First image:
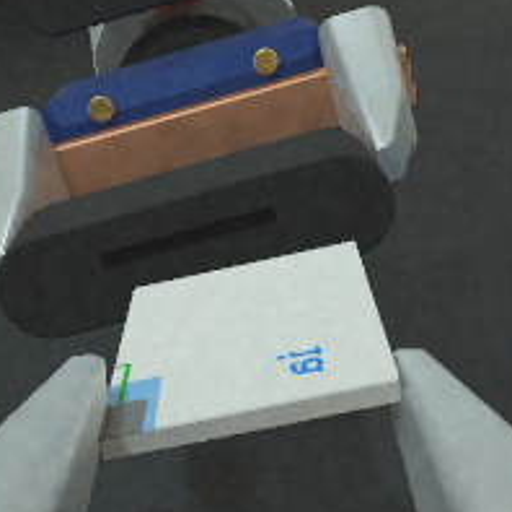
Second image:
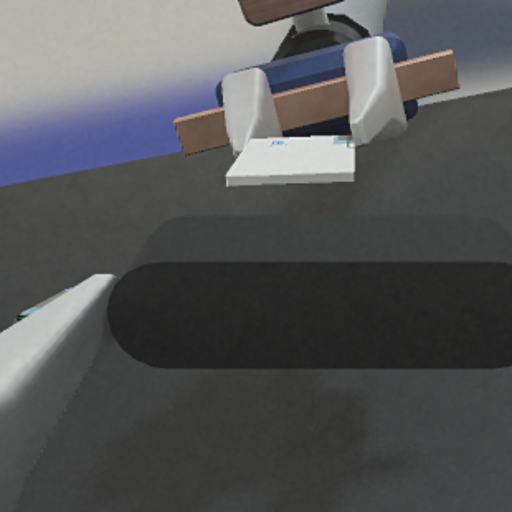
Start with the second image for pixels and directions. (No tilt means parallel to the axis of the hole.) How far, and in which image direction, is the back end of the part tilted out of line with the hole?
2° to the right

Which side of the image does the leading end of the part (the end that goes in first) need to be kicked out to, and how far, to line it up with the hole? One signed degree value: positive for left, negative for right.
-2°

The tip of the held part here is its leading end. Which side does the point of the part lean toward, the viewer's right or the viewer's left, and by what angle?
The viewer's left, 2°

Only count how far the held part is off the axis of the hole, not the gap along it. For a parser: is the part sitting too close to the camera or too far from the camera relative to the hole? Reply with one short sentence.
It is too close to the camera.

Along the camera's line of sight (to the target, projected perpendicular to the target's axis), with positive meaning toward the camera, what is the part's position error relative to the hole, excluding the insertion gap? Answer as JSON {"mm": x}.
{"mm": 2.0}

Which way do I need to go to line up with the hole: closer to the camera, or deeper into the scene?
Deeper into the scene.

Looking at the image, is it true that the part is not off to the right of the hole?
Yes
